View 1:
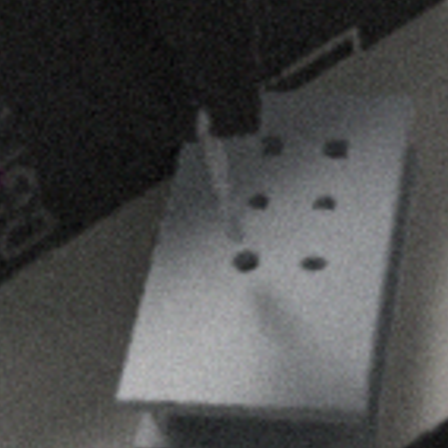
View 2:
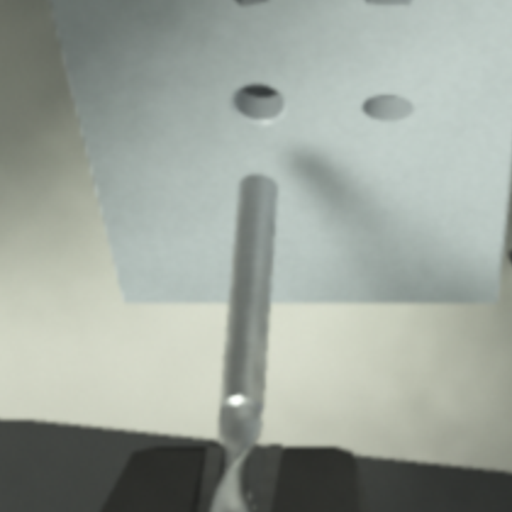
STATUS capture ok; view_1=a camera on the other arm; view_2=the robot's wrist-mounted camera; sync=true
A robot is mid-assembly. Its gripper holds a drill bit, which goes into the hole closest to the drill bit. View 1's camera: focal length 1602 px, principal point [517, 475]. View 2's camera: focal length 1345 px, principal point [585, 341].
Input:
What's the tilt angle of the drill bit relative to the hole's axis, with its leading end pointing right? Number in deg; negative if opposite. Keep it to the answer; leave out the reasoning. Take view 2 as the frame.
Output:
0
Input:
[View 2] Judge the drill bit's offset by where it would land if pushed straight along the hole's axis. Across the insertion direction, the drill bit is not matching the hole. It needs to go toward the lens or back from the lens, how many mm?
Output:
Toward the lens, 1.9 mm.
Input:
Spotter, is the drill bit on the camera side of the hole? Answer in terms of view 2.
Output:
No
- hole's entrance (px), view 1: [246, 261]
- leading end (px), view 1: [237, 236]
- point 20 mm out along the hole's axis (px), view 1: [226, 186]
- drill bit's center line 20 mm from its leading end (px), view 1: [216, 158]
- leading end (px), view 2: [258, 184]
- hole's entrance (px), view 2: [259, 105]
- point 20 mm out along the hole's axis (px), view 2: [248, 259]
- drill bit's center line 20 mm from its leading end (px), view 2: [245, 350]
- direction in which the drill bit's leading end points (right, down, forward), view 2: [-0.09, -0.80, 0.59]
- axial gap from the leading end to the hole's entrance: 9.0 mm
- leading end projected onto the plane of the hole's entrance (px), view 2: [262, 119]
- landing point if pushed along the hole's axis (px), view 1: [245, 269]
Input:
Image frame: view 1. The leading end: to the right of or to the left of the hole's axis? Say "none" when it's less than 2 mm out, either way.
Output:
none
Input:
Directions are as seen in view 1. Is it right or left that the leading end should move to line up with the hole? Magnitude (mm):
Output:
right, 0.5 mm
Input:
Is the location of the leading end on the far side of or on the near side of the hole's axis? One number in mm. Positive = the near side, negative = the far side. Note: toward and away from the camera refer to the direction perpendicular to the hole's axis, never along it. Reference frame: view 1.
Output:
+1.9
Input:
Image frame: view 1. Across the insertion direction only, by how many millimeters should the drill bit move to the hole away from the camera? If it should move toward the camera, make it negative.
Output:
+1.9 mm
